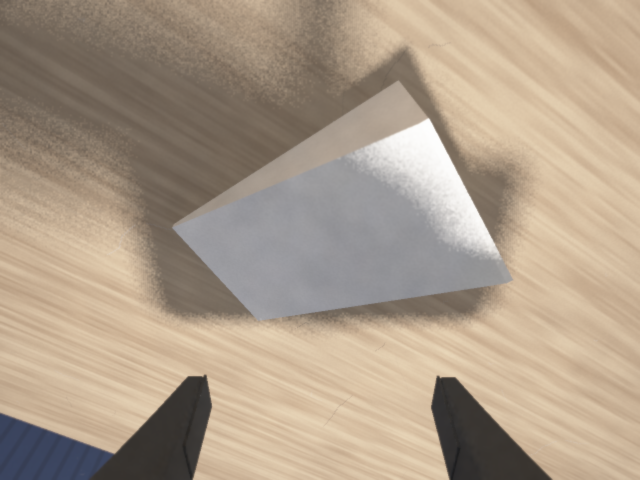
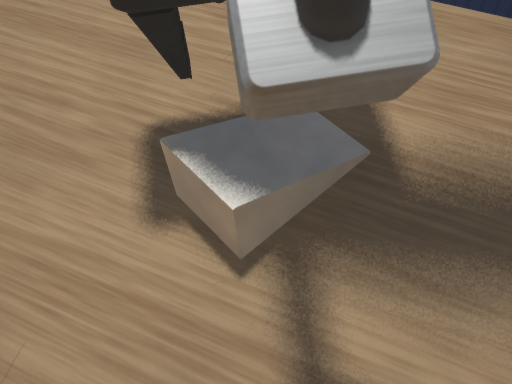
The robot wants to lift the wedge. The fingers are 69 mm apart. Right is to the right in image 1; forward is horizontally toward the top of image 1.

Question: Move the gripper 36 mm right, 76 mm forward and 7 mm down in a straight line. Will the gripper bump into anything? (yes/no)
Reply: no
